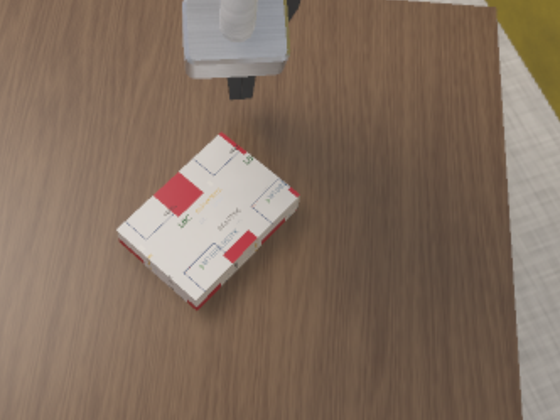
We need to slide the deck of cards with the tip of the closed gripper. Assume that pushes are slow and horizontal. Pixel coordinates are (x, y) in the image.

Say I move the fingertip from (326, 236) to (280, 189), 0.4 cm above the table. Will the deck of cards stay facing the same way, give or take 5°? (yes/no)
no
